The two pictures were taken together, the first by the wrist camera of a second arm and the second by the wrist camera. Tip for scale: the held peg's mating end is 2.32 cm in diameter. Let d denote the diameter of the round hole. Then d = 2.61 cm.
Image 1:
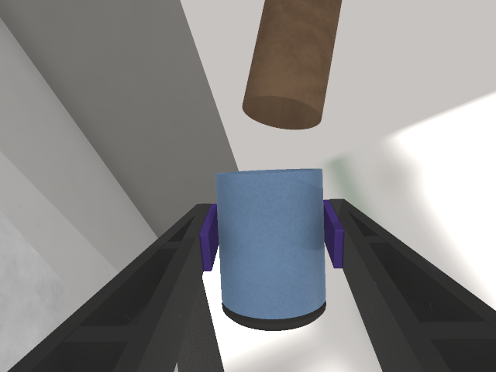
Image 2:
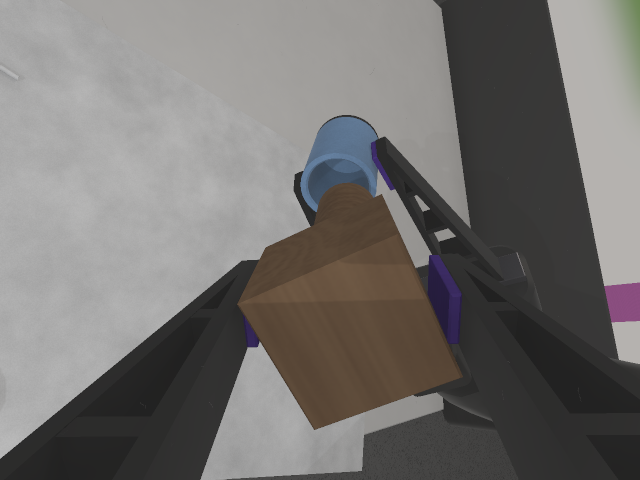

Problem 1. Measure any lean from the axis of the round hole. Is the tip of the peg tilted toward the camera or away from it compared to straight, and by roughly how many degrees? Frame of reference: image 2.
Away from the camera, 19°
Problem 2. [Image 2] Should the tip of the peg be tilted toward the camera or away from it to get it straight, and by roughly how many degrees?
Toward the camera, 19°
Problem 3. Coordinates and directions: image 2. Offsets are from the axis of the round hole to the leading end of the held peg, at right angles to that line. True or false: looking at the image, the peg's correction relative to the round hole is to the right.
False
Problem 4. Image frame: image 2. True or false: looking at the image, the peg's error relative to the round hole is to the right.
True
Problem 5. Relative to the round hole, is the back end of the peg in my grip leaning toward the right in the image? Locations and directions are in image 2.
Yes
